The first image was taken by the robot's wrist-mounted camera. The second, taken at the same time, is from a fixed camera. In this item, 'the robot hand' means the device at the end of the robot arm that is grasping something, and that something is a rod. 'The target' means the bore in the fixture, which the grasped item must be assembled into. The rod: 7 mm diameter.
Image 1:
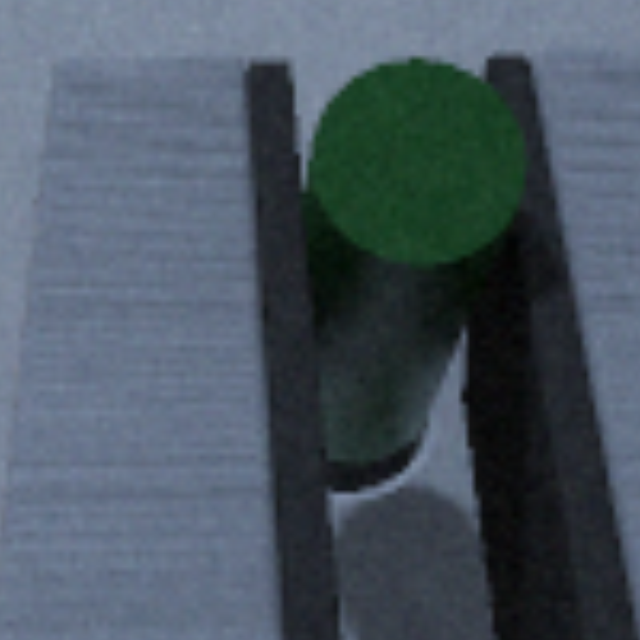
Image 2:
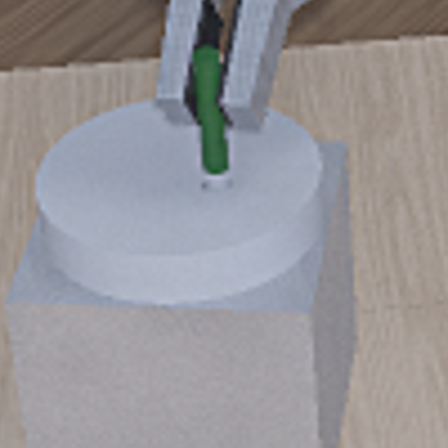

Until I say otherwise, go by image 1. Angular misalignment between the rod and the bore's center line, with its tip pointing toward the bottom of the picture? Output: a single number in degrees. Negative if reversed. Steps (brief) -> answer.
Tip at (352, 383)
30 mm back along its center line: (408, 194)
If it were straight, that would be at (408, 194)
The difference has a component of 0.0 px toward the top of the picture
At about 28.53 px/mm, that's 0.0 / 28.53 = 0.0 mm
Its back end leans asin(0.0 / 30) = 0° that way
Answer: 0

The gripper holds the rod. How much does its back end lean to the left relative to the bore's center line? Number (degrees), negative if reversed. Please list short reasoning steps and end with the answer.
Tip at (352, 383)
30 mm back along its center line: (408, 194)
If it were straight, that would be at (408, 194)
The difference has a component of 0.0 px to the right
At about 29.81 px/mm, that's 0.0 / 29.81 = 0.0 mm
Its back end leans asin(0.0 / 30) = 0° that way
Answer: 0

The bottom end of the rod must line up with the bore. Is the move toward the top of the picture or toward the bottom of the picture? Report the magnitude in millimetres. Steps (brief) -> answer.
Tip at (352, 383), bore at (345, 406)
Gap along the axis ≈ 5.0 mm
Pushed straight in, it lands at (345, 406)
Its miss has a component of 0.0 px toward the top of the picture
Scale that way ≈ 22.07 px/mm
Offset = 0.0 / 22.07 = 0.0 mm
Answer: 0.0 mm
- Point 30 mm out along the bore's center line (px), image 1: (397, 232)
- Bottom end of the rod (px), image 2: (216, 167)
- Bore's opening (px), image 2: (217, 183)
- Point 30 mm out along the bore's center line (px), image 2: (208, 85)
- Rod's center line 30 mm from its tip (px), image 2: (207, 68)
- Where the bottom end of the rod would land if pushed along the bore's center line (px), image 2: (217, 183)
